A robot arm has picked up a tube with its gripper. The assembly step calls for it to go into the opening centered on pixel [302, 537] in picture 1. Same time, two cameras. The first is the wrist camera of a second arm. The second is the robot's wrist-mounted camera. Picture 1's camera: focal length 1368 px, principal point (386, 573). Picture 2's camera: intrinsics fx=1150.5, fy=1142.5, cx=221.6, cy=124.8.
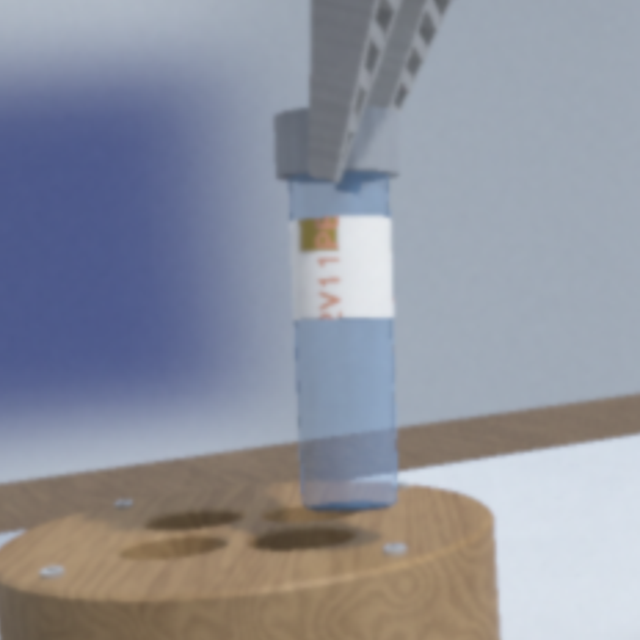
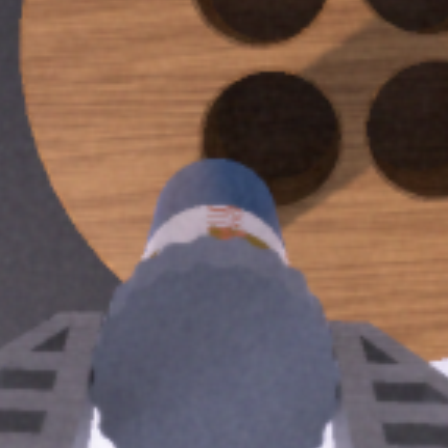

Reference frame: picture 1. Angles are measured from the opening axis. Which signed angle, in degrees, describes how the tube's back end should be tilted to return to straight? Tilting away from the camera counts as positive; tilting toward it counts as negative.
-4°

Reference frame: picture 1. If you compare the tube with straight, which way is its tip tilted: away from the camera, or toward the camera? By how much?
Toward the camera, 4 degrees

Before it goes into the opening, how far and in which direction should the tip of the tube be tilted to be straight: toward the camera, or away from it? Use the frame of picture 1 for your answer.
4° away from the camera

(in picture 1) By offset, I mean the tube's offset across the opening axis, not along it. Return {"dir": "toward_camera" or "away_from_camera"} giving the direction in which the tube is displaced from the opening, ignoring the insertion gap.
{"dir": "toward_camera"}

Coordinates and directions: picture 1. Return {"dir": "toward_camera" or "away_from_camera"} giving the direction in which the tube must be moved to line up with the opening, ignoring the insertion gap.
{"dir": "away_from_camera"}

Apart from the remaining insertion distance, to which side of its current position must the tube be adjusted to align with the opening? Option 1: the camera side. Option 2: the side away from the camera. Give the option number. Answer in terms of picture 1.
2

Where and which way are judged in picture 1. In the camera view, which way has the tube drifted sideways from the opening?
To the right

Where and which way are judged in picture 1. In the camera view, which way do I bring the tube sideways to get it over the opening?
To the left

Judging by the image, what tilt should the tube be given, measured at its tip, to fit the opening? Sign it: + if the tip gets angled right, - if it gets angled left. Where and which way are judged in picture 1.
3°
